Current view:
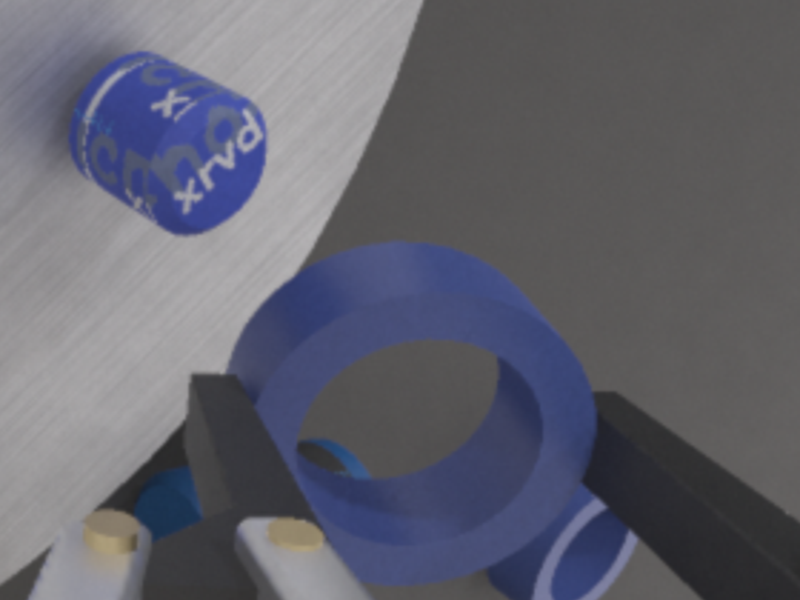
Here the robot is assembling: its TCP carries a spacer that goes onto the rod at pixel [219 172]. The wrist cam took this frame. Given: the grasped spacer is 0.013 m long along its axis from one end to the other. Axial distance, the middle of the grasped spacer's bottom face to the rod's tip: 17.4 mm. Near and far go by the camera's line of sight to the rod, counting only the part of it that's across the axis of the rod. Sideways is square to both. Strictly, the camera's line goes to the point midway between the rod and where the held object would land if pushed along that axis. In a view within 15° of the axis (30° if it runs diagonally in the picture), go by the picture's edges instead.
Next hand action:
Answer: Tilt the spacer's back end 14.8° up in the image and 27.8° away from the camera, pivoting on its leading end. Move the spacer 11.2 mm up in the image and 25.3 mm towards the camera. Then slide it straight on.
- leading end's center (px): (383, 384)
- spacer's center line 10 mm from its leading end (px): (410, 432)
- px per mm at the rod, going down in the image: 8.5
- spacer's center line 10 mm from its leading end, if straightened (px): (451, 430)
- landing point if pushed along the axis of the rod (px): (280, 316)
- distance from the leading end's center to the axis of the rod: 27.6 mm
